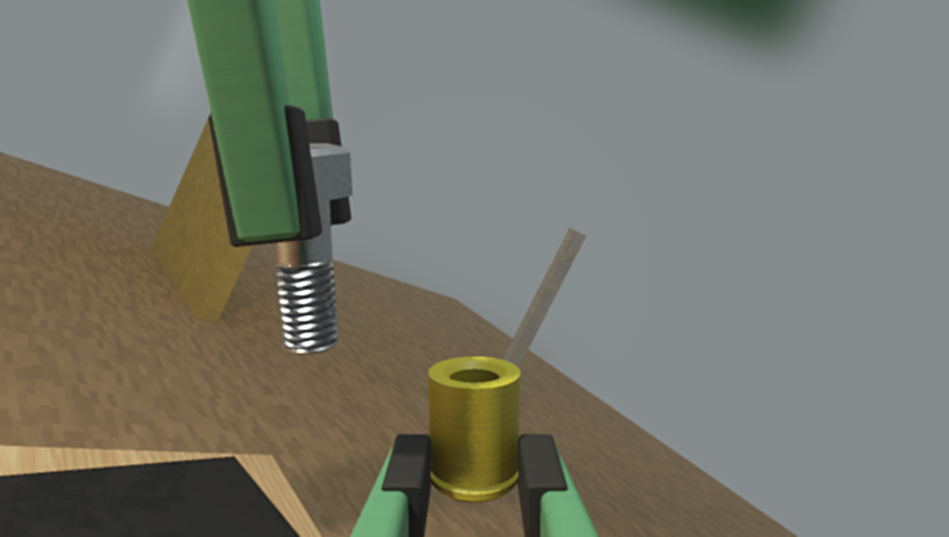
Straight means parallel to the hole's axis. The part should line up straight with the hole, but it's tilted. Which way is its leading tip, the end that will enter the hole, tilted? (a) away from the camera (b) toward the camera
a

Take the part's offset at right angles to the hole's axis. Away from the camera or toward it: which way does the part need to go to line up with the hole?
away

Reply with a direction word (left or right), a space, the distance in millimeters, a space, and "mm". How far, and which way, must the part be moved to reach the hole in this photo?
right 30.7 mm

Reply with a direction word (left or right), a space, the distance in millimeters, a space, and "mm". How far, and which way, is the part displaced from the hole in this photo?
left 30.7 mm

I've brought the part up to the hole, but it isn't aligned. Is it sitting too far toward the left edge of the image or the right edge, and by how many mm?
The left edge, 30.7 mm
